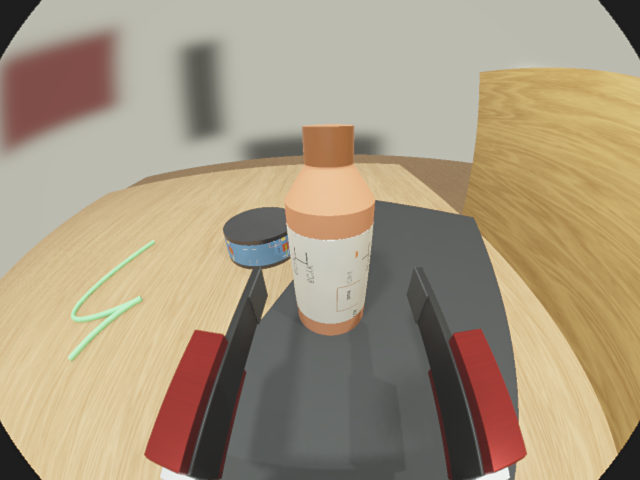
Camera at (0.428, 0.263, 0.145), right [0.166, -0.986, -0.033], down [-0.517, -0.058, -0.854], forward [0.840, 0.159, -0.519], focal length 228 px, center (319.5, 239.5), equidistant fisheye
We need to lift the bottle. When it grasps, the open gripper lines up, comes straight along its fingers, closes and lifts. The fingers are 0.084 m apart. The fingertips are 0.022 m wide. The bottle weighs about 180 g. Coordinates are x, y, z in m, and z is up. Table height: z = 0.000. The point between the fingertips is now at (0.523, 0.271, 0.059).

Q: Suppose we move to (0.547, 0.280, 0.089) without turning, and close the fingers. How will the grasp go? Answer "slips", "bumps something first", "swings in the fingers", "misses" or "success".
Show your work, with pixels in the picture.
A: Open fingertips: (258, 216) and (398, 215)
Their height above the table: 0.089 m
Way in: clear.
The fingers overlap it by 0.020 m from their tips.
Width at the pads: 0.050 m
Once gripped, the pads press on it about 20° from head-on.
Weight: about 180 g
Center of mass: (330, 251)
The pads can hold that.
Answer: success

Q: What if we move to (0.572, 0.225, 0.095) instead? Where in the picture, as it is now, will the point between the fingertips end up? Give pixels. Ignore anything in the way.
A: (414, 195)

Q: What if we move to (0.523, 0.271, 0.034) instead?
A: (337, 311)
